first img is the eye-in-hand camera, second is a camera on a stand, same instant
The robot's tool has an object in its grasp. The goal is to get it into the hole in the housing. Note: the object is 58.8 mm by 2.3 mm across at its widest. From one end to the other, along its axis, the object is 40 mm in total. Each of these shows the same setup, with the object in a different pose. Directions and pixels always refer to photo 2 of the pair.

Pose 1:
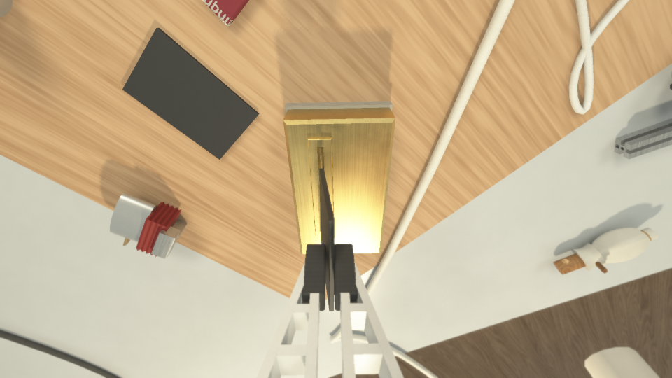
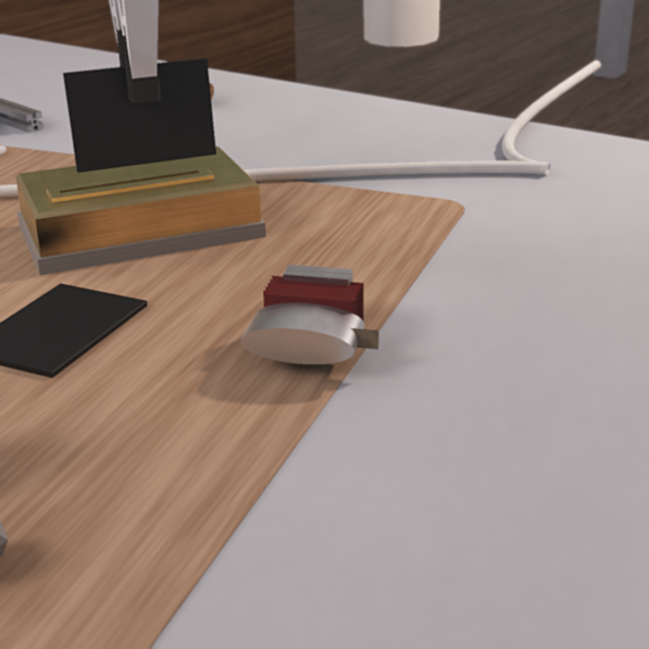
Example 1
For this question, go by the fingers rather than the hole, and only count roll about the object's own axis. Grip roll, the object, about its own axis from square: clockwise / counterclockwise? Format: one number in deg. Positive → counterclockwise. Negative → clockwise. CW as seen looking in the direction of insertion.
0
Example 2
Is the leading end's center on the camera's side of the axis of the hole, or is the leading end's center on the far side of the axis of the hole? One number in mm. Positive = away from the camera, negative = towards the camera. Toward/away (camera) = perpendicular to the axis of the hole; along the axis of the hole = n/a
1.3
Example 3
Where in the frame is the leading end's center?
(147, 163)

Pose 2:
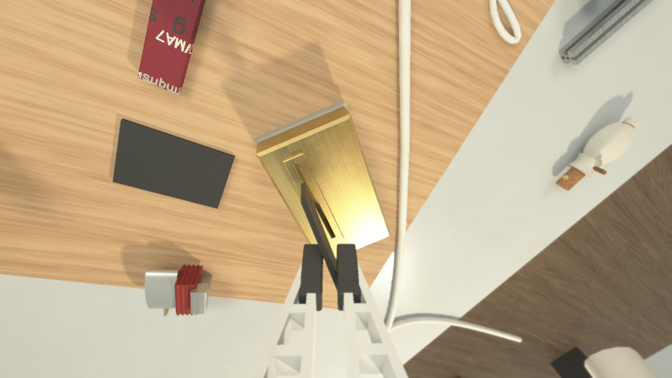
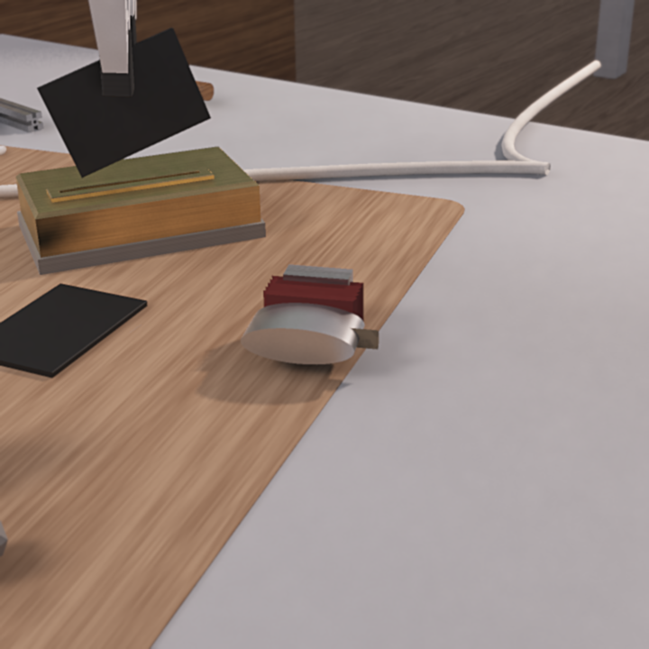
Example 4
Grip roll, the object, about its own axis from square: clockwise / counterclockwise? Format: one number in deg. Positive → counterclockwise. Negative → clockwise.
20
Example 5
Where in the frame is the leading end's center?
(146, 147)

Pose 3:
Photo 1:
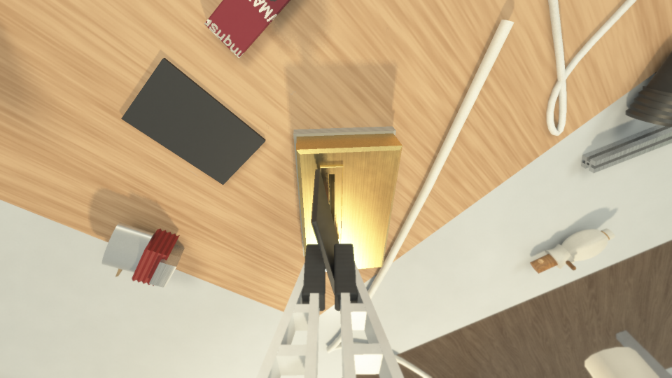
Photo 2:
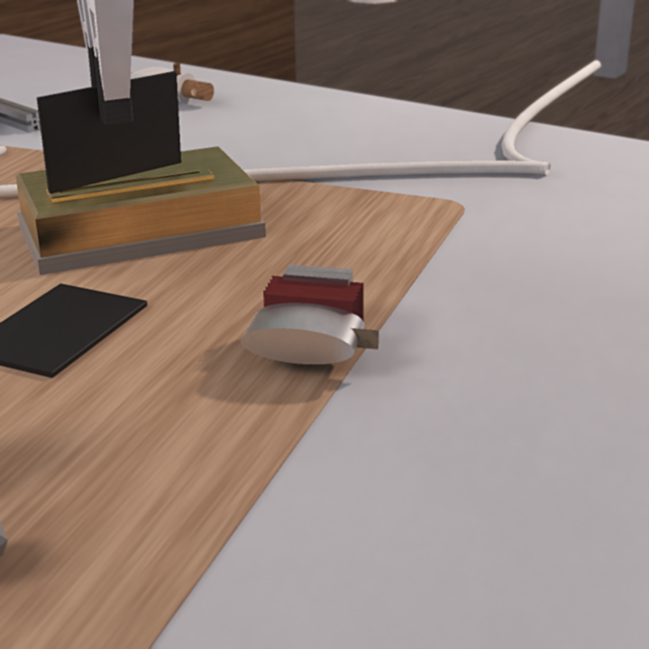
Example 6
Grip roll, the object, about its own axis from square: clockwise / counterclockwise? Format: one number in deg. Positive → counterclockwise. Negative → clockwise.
12
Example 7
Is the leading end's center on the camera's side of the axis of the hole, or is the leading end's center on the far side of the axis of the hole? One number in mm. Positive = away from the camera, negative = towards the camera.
-2.7
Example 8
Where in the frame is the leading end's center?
(116, 177)

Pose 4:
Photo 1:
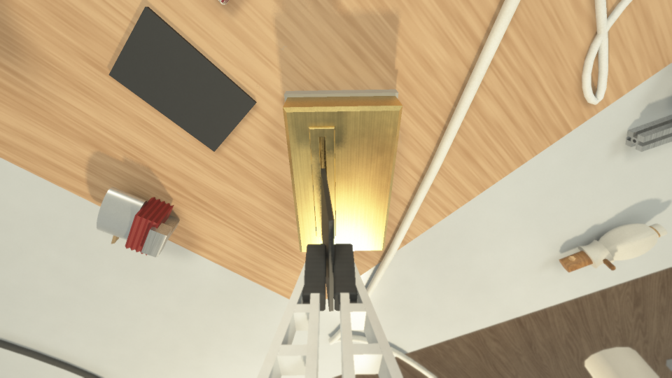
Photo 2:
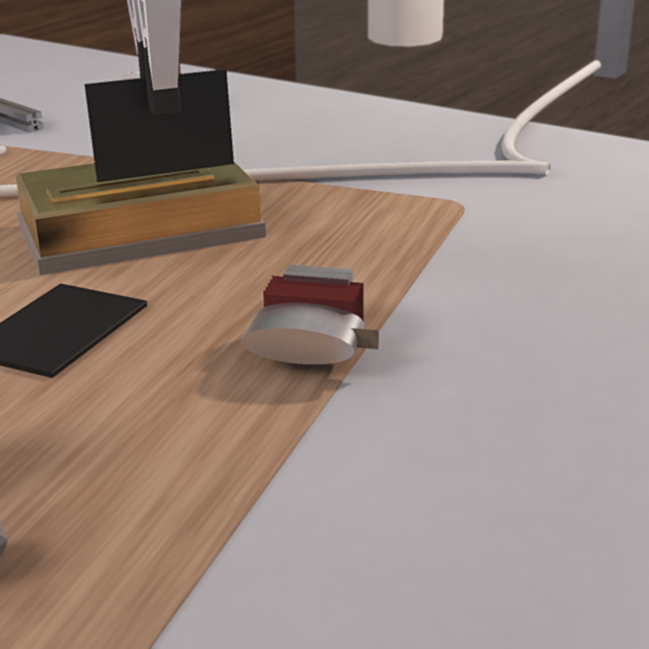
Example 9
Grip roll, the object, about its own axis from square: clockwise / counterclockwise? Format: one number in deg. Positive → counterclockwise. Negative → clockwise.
0
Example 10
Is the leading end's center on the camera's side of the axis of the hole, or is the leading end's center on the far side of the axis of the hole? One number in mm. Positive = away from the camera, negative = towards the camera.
2.5
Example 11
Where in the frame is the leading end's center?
(166, 172)
